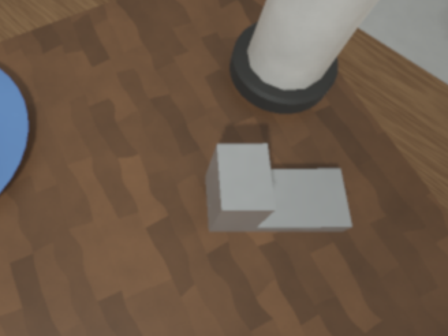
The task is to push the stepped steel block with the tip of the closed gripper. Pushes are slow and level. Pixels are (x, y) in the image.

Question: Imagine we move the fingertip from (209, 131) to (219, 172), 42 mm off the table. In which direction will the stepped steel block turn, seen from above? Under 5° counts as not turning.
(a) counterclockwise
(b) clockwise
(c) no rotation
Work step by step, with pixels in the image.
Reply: In the image, it goes mostly down.
The center of mass is at (256, 193). Projected to the push's height, it's at (262, 186).
The push's line passes left of the center of mass.
Pushing down, left of the center of mass, turns it counterclockwise.
Answer: a
